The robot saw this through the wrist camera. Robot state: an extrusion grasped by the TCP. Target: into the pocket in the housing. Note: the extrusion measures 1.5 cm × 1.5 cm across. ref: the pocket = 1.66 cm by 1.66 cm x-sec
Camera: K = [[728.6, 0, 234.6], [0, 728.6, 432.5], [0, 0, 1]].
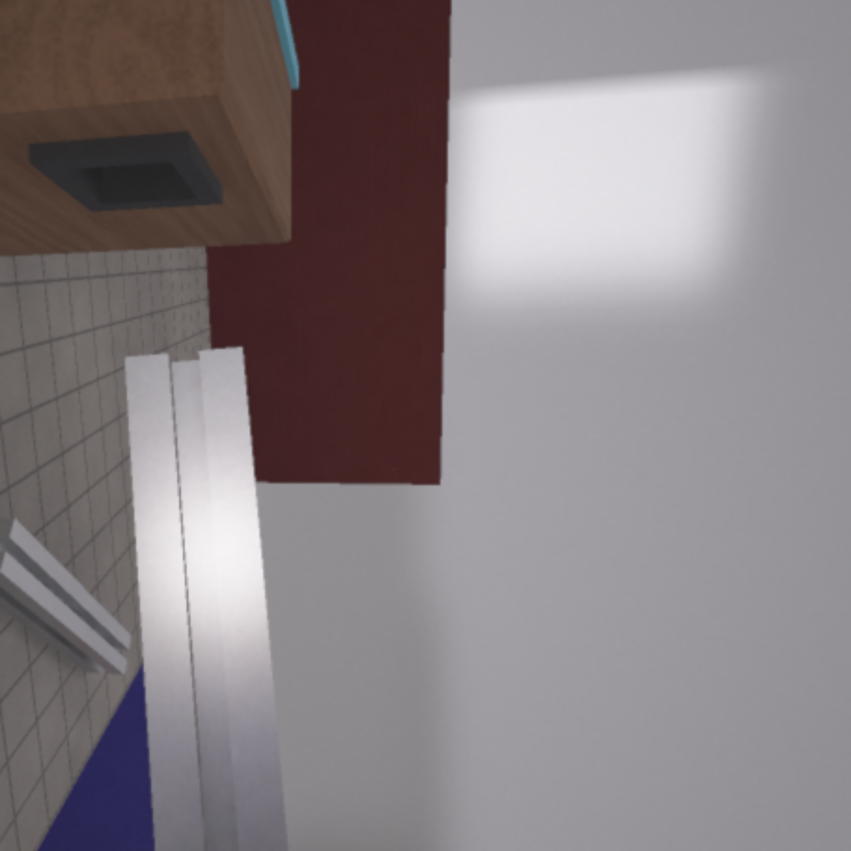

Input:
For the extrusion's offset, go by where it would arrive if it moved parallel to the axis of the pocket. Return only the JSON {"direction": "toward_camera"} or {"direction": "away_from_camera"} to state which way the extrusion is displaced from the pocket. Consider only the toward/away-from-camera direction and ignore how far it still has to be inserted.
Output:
{"direction": "toward_camera"}
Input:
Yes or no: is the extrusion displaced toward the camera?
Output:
Yes
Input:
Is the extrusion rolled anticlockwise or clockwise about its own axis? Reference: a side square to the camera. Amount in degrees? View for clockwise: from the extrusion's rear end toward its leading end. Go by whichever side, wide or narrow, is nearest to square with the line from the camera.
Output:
Anticlockwise, 3°
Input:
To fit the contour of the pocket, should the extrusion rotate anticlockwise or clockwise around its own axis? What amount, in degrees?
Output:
Anticlockwise, 11°
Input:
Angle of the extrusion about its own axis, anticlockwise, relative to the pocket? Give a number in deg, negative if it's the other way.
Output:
-11
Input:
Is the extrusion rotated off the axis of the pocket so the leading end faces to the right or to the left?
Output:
Left
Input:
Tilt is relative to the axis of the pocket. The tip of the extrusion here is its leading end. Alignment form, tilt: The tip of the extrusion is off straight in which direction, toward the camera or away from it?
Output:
The tip is off straight by 11° away from the camera.
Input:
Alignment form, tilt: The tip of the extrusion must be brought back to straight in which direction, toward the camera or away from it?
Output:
The tip must be brought back 11° toward the camera.
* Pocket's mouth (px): (133, 185)
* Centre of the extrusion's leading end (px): (187, 367)
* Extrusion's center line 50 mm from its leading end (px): (217, 753)
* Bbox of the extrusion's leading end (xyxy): [124, 347, 242, 385]
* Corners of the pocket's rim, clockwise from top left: (61, 169), (170, 161), (198, 198), (102, 204)
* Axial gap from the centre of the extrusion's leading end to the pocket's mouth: 3.0 cm
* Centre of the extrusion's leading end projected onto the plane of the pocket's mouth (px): (187, 151)
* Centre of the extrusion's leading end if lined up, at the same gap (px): (133, 375)
